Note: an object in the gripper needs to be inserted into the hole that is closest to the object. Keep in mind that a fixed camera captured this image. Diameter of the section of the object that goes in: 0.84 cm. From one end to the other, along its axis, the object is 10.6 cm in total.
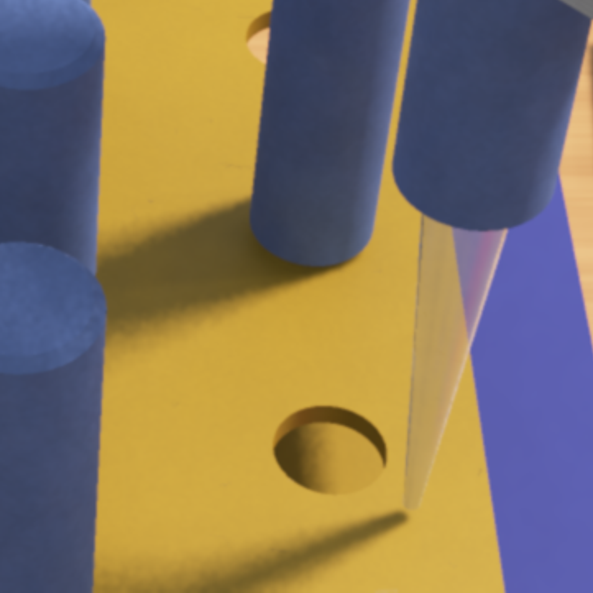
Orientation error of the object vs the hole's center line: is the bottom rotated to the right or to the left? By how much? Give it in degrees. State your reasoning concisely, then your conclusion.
Bottom at x=411, y=503
50 mm back along its center line: x=475, y=161
If it were straight, that would be at x=480, y=156
The difference has a component of 4.7 px to the left
At about 11.71 px/mm, that's 4.7 / 11.71 = 0.4 mm
Its top leans asin(0.4 / 50) = 0° that way
So: 0°
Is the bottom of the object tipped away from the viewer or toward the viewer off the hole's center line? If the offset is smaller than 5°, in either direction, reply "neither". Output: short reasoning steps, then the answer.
Bottom at x=411, y=503
50 mm back along its center line: x=475, y=161
If it were straight, that would be at x=480, y=156
The difference has a component of 4.9 px toward the viewer
At about 7.84 px/mm, that's 4.9 / 7.84 = 0.6 mm
Its top leans asin(0.6 / 50) = 1° that way, so its bottom points away from the viewer
So: neither
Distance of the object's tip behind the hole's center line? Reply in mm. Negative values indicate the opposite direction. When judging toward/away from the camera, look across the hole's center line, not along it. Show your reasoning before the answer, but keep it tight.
Bottom at x=411, y=503, hole at x=329, y=449
Gap along the axis ≈ 1.7 mm
Pushed straight in, it lands at x=409, y=513
Its miss has a component of 47.1 px toward the viewer
Scale that way ≈ 7.51 px/mm
Offset = 47.1 / 7.51 = 6.3 mm
So: -6.3
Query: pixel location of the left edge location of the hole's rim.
x=273, y=438
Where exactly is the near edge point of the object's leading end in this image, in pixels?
x=410, y=509
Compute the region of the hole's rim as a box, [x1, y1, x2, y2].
[272, 405, 387, 494]
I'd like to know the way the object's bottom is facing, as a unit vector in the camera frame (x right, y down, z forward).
[0.04, 0.70, 0.71]
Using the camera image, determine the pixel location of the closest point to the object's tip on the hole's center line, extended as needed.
x=331, y=439
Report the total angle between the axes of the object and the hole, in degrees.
1
